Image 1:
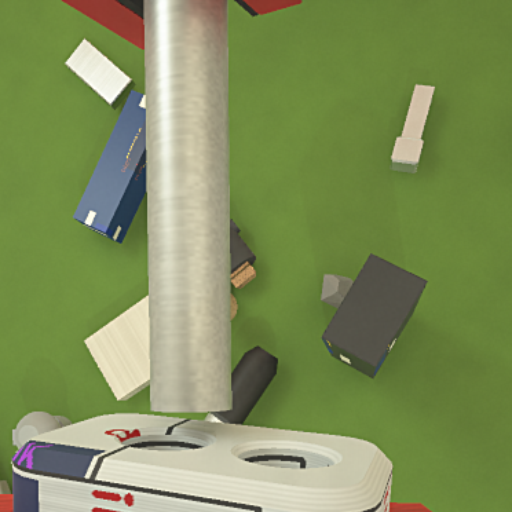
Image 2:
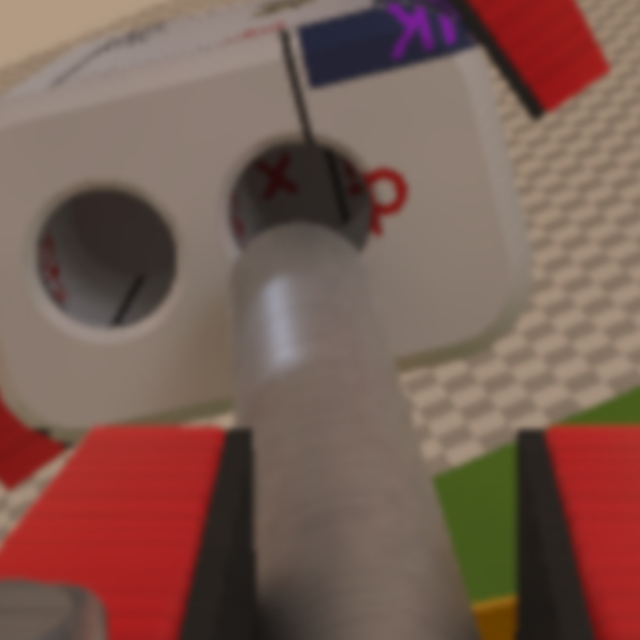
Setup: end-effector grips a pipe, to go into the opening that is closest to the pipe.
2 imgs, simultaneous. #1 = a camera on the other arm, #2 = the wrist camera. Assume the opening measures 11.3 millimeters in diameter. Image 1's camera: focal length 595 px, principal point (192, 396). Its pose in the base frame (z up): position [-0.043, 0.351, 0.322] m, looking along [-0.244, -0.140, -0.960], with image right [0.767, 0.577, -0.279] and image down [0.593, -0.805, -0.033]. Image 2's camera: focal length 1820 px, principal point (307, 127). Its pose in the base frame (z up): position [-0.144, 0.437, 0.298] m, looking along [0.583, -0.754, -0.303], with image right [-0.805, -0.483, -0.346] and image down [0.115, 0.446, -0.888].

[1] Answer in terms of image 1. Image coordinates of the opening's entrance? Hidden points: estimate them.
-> (165, 437)

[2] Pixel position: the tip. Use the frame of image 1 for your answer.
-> (191, 409)

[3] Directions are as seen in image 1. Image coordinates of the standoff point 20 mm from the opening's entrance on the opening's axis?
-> (168, 278)

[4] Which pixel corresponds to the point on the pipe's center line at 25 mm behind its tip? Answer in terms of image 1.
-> (188, 220)

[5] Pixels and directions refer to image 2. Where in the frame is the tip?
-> (298, 292)

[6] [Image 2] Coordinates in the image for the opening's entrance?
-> (299, 215)

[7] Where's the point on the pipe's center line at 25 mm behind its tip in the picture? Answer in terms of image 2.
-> (320, 415)

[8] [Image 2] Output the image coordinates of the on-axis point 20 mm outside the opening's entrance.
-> (286, 275)

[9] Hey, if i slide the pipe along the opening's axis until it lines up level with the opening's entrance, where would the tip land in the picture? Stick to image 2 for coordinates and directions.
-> (300, 282)

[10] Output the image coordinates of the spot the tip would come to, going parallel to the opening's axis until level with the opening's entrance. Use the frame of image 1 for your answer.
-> (190, 431)

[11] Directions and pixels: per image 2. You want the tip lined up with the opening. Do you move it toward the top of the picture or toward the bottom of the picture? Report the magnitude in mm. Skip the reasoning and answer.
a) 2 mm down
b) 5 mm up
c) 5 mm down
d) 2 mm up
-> b

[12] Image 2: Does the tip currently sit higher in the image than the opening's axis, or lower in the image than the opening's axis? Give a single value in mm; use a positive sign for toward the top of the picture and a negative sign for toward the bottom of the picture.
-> -5

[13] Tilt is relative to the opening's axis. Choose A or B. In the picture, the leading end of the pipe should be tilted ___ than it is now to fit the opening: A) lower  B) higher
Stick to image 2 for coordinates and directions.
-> A

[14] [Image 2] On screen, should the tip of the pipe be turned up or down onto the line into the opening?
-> down

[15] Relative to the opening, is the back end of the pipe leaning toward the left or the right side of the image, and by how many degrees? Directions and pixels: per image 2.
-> Toward the right side, 5.7 degrees

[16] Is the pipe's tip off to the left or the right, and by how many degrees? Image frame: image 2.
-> The left, 5.7°

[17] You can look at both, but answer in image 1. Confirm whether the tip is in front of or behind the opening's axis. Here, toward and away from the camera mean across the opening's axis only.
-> behind

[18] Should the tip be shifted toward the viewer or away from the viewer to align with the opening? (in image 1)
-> toward

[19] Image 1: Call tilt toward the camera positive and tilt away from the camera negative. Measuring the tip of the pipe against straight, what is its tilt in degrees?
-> +6.6°
